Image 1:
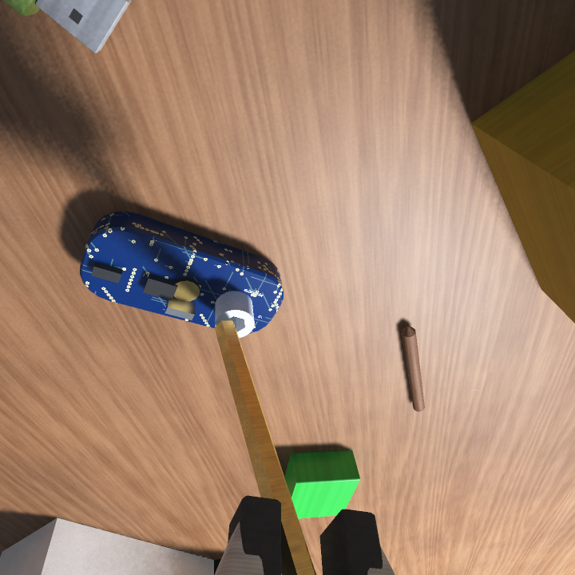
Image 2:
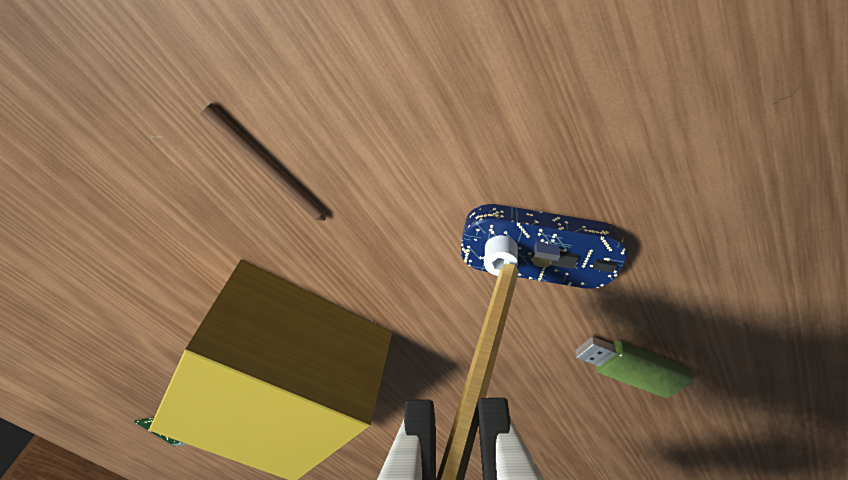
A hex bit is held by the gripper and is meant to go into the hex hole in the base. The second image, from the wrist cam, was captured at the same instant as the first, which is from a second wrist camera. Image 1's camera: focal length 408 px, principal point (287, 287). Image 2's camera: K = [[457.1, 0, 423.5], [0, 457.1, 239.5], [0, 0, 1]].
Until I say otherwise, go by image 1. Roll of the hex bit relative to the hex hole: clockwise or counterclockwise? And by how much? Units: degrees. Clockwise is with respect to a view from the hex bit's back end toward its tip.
counterclockwise, 10°
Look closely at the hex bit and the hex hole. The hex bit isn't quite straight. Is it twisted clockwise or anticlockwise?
anticlockwise
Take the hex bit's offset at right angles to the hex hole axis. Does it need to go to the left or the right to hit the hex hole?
right
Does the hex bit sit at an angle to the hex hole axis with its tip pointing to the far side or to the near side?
near side
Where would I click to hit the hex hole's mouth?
(234, 324)
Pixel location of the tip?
(224, 326)
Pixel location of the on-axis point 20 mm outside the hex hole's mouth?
(237, 380)
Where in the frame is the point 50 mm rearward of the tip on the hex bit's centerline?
(279, 508)
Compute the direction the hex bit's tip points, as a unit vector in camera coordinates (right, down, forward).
[-0.32, -0.63, 0.71]
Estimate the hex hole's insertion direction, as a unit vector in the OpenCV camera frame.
[-0.13, -0.62, 0.77]
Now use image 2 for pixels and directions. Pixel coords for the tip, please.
(509, 268)
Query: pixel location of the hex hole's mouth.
(500, 264)
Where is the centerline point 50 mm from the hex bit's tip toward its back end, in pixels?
(471, 402)
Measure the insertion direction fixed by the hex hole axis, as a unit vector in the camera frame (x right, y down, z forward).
[0.13, -0.66, 0.74]
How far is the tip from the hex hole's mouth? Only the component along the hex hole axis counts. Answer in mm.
1.7 mm
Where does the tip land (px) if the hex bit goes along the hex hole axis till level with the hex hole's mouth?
(509, 265)
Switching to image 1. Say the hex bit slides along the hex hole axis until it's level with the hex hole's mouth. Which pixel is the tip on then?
(224, 322)
